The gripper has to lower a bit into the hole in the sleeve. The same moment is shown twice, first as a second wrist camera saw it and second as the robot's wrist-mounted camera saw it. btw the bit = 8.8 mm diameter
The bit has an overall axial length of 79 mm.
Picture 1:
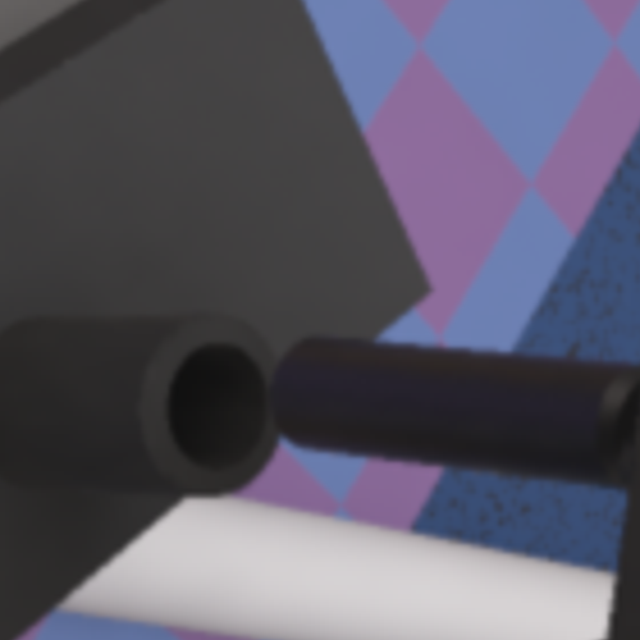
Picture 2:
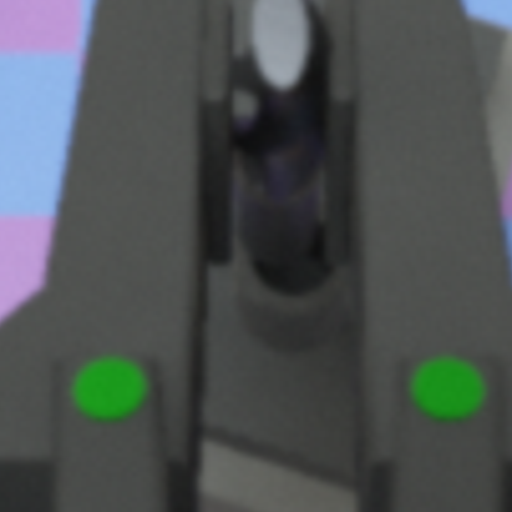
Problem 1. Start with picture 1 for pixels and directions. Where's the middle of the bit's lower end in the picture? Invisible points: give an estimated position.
[308, 392]

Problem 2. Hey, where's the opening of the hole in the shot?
[218, 405]

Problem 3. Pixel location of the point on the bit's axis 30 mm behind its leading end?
[591, 422]

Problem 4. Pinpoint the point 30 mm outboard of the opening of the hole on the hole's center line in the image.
[493, 410]

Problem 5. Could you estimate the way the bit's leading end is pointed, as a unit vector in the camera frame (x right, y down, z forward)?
[-0.79, -0.03, 0.61]

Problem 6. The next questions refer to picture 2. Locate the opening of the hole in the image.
[293, 253]

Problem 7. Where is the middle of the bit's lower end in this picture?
[276, 227]

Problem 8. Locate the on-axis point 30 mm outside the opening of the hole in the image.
[295, 182]

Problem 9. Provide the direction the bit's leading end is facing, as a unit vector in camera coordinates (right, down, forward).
[0.00, 0.33, 0.95]

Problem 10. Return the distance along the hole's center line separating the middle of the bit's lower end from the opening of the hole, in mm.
12.2 mm

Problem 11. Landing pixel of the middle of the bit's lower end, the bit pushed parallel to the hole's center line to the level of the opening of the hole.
[276, 254]

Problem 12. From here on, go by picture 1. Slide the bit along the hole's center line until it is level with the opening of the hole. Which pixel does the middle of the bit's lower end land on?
[202, 391]

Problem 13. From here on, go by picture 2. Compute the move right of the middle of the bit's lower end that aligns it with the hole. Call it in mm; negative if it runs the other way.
2.0

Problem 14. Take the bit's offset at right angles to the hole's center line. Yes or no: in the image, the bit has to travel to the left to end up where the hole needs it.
No

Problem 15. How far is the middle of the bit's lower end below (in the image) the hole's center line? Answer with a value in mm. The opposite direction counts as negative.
0.1

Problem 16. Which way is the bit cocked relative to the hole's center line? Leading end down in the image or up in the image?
Up
